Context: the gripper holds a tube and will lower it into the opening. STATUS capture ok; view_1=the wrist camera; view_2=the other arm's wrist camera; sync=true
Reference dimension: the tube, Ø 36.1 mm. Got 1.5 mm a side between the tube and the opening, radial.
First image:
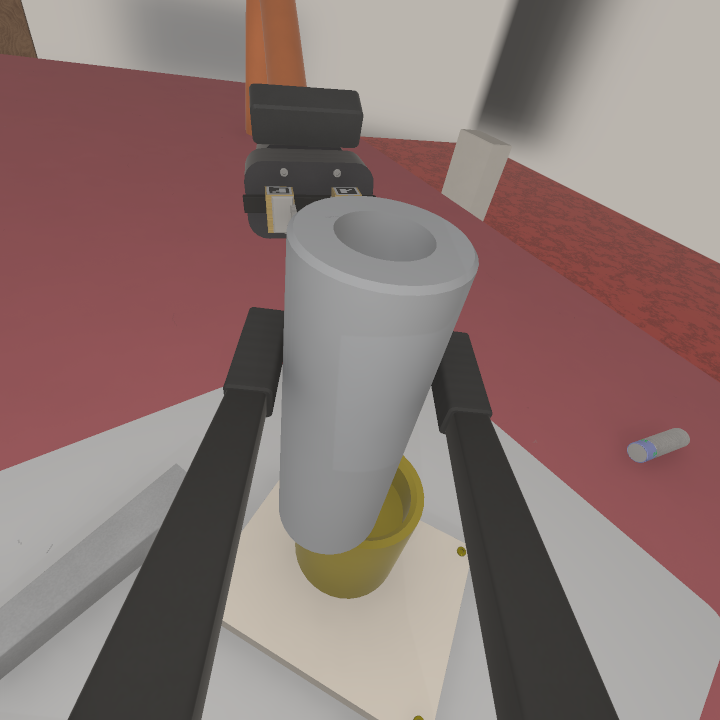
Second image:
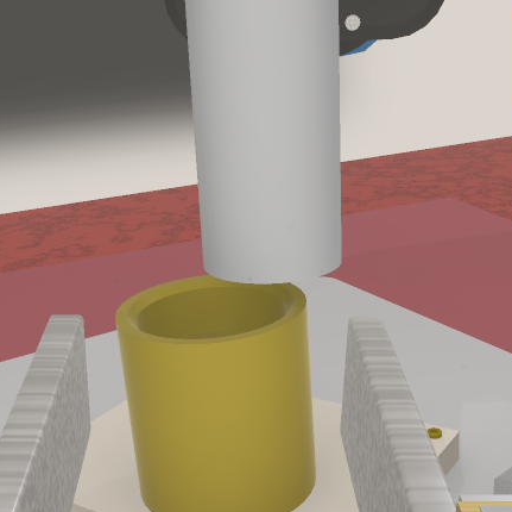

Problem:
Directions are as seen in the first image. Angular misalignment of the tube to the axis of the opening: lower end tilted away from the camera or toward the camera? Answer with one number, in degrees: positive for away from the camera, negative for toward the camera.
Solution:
2
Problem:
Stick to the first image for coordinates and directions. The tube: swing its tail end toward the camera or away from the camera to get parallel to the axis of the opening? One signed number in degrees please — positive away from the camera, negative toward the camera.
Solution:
2
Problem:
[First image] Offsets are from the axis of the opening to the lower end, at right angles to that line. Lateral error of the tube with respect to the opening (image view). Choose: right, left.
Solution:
Left
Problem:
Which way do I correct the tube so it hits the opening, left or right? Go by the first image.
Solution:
right
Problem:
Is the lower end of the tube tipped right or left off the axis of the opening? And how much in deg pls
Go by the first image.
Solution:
Right, 1°
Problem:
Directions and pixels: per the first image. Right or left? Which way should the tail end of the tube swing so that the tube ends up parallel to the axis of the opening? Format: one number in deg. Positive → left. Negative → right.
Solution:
-1
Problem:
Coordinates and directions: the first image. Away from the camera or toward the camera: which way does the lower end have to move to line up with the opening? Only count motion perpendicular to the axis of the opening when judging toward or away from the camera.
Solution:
Away
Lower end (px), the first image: (329, 502)
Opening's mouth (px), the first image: (365, 487)
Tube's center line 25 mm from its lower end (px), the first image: (336, 466)
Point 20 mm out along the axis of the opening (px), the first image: (375, 458)
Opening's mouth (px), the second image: (210, 305)
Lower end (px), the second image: (272, 262)
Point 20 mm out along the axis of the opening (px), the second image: (203, 230)
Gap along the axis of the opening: 7 mm
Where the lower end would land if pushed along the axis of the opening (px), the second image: (274, 288)
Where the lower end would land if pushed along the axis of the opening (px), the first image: (326, 512)
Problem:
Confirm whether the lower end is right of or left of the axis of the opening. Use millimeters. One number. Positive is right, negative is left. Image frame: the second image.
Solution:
17
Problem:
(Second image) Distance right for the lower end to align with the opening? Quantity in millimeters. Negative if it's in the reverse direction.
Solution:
-17
